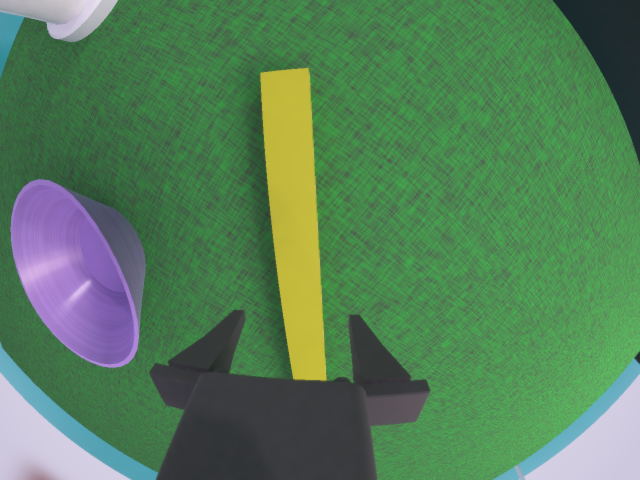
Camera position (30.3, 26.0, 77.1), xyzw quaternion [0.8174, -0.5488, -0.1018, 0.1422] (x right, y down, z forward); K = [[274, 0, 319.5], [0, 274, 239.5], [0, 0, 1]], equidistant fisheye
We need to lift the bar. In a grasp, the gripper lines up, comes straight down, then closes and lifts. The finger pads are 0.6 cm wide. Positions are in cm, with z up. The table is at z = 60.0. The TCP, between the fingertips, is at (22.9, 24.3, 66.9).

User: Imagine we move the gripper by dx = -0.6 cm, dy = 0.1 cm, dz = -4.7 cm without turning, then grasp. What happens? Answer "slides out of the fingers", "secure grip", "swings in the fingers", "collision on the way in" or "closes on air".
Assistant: closes on air
